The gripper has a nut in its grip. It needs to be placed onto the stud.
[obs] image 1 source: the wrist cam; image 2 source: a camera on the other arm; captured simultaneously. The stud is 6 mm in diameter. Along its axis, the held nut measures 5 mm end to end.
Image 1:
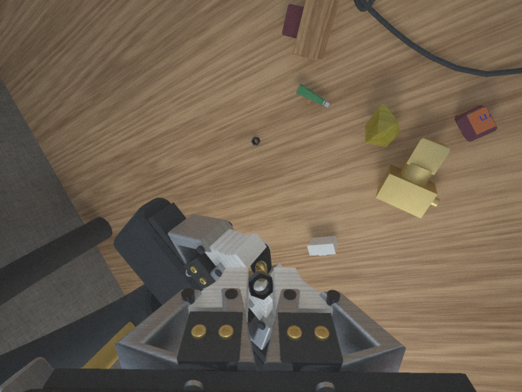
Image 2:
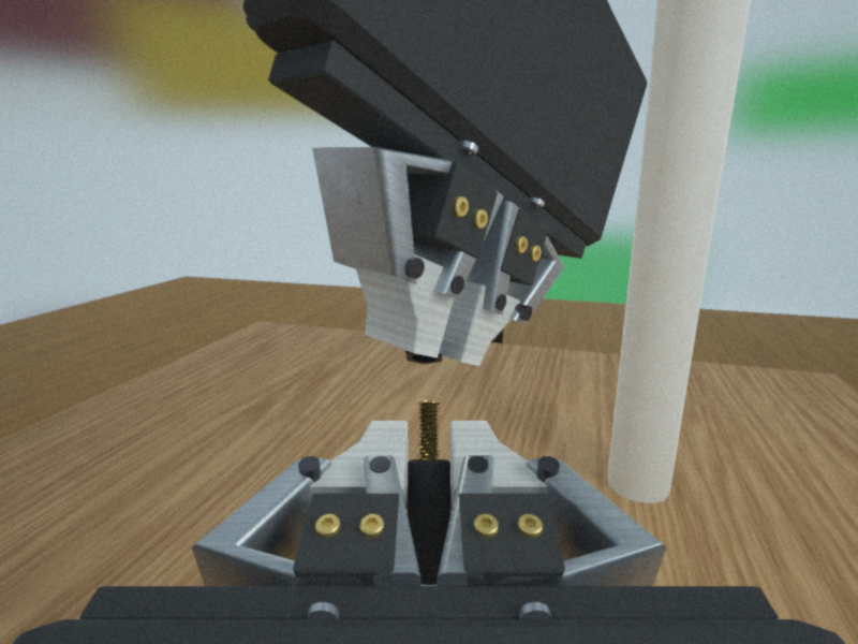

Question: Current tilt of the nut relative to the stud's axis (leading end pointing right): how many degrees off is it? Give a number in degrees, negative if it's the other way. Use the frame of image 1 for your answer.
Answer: -11
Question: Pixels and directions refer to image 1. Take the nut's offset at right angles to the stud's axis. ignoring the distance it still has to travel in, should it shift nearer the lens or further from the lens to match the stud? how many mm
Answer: further from the lens, 1 mm
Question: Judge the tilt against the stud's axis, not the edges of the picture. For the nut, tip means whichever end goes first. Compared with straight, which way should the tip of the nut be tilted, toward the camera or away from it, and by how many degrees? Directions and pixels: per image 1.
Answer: Toward the camera, 6°
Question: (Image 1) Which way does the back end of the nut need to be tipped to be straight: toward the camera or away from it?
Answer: The back end needs to be tipped away from the camera.
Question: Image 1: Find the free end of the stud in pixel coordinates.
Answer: (261, 276)
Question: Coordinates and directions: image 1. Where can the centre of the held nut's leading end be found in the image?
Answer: (259, 283)
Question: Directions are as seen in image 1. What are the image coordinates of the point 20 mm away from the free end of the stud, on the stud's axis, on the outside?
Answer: (260, 294)
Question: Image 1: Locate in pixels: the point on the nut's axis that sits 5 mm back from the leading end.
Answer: (261, 286)
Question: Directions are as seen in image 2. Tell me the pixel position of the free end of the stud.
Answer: (429, 401)
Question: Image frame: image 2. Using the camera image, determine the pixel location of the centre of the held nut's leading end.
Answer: (424, 358)
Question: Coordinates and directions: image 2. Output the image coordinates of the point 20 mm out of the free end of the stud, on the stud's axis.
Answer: (429, 325)
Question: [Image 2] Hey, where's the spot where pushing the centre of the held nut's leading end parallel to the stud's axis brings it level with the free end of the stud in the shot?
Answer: (423, 401)
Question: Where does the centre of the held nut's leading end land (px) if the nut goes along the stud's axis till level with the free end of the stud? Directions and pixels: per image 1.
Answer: (259, 273)
